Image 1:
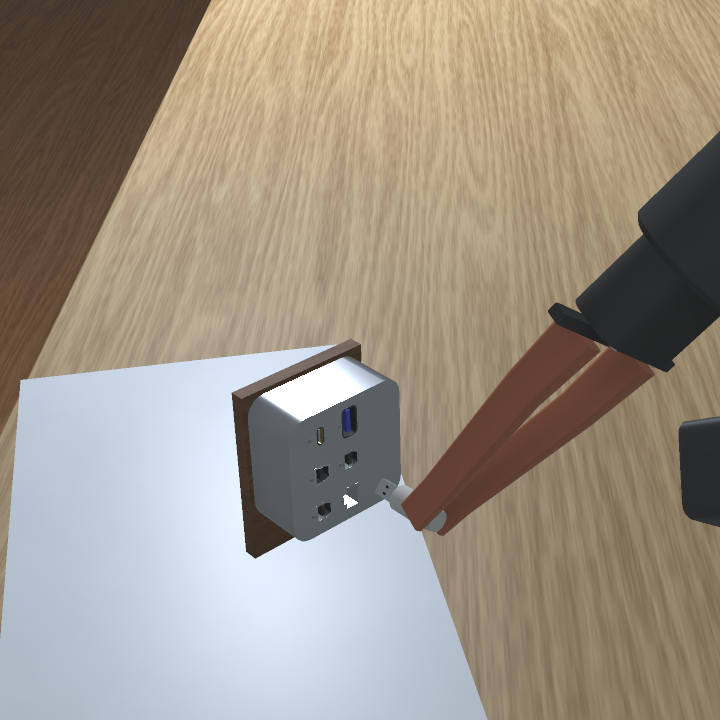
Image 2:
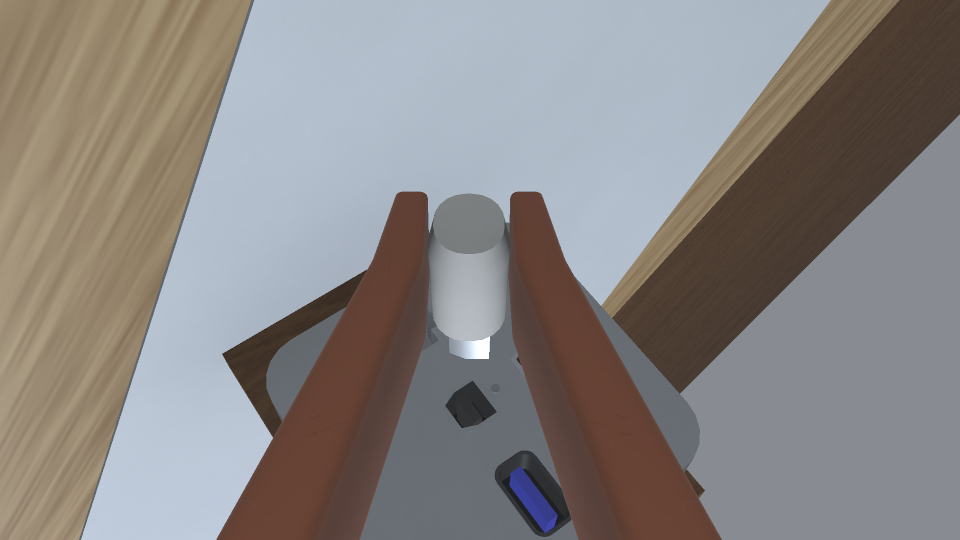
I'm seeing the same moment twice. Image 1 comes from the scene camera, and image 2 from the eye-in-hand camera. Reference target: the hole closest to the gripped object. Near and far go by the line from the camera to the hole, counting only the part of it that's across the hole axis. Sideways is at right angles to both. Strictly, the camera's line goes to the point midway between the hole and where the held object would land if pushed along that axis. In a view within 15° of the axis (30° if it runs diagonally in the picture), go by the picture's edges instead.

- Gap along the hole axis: 25.5 mm
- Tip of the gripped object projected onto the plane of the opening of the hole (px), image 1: (348, 464)
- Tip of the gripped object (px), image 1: (382, 486)
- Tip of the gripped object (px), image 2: (469, 339)
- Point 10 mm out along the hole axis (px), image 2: (469, 387)
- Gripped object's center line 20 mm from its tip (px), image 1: (410, 504)
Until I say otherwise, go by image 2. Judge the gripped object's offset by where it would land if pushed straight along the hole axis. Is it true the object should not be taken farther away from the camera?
Yes
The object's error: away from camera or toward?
Away from the camera.
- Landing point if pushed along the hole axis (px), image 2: (469, 393)
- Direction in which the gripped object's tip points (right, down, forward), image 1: [-0.66, -0.36, 0.66]
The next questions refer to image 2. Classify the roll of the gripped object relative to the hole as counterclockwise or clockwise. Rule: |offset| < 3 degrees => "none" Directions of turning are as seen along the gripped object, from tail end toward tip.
Clockwise
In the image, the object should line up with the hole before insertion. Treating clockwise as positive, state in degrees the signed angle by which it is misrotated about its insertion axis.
+35°
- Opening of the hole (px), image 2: (469, 406)
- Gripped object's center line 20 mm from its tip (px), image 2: (469, 286)
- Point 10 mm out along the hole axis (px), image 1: (364, 467)
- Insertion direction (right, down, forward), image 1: [-0.66, -0.36, 0.66]
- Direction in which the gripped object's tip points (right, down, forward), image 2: [0.00, 0.52, 0.85]
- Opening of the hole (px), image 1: (350, 459)
